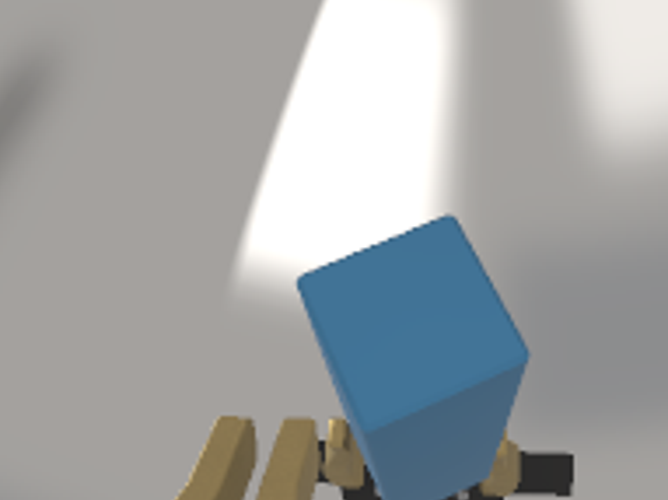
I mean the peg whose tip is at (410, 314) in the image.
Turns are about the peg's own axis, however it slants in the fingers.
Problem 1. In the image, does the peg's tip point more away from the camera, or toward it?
Toward

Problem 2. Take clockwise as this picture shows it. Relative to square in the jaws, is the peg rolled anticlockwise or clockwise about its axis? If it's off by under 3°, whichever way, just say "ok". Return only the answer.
Anticlockwise

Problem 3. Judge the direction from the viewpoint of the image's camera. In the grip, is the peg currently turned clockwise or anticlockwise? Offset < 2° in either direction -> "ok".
Anticlockwise

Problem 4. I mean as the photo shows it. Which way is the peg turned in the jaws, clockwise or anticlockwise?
Anticlockwise
